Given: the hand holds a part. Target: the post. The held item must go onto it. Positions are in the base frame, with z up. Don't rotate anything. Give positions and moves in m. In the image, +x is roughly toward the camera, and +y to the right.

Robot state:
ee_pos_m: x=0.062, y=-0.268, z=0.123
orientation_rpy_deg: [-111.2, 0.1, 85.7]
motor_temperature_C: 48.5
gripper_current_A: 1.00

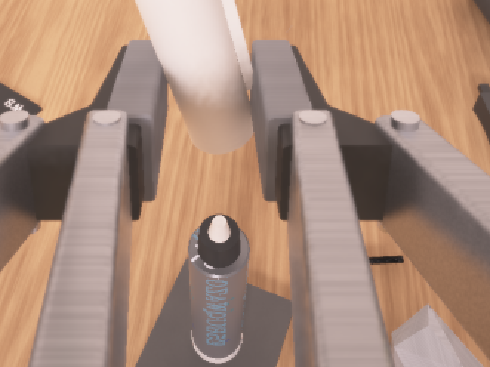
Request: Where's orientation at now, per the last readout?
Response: [-111.2, 0.1, 85.7]
